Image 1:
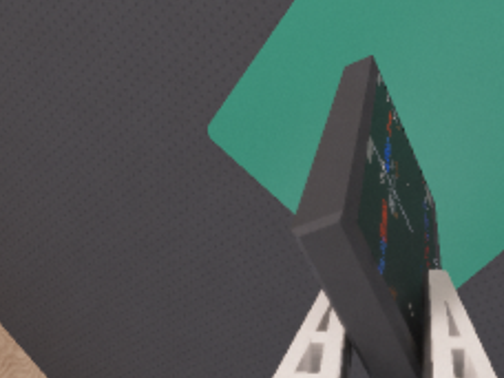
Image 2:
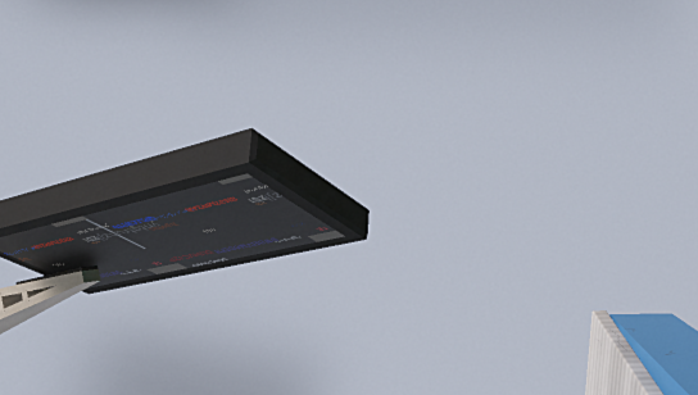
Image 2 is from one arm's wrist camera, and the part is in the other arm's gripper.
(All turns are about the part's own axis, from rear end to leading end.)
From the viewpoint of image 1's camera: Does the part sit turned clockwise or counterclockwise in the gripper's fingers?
Counterclockwise
